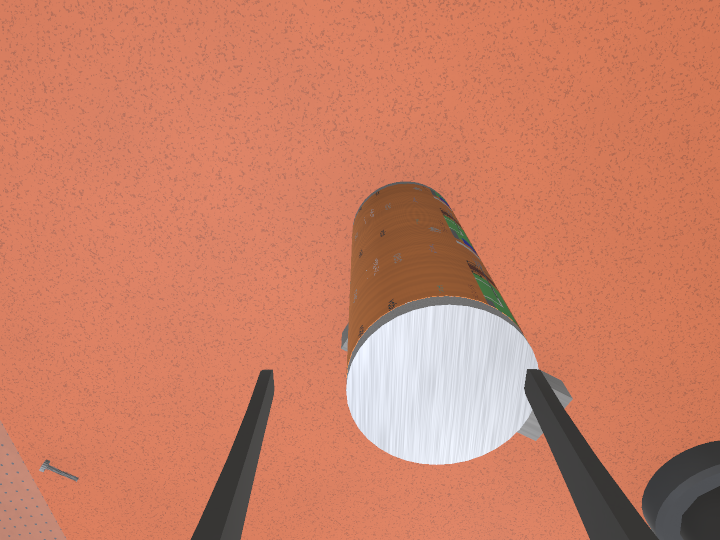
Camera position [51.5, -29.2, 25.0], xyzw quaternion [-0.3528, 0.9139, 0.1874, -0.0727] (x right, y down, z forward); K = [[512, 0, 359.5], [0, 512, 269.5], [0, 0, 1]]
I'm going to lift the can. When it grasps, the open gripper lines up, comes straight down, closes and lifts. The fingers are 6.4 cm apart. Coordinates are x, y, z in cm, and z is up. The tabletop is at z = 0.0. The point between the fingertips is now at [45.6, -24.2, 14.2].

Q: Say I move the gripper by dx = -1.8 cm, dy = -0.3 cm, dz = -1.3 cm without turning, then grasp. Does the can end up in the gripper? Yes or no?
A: Yes

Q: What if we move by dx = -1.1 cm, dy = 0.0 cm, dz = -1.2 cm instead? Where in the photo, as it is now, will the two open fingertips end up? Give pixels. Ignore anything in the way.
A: [310, 374] and [537, 374]

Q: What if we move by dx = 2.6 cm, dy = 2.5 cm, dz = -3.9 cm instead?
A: [180, 310] and [377, 310]

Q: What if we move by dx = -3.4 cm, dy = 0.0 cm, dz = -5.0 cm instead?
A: [368, 350] and [545, 350]

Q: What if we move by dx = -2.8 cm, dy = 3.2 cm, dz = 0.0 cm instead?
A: [279, 503] and [502, 503]

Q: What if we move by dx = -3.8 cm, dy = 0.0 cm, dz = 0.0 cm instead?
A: [382, 456] and [615, 456]

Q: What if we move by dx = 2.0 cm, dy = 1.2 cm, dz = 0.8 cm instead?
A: [168, 384] and [440, 383]

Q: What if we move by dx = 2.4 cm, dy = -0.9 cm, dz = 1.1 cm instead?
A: [204, 321] and [501, 321]
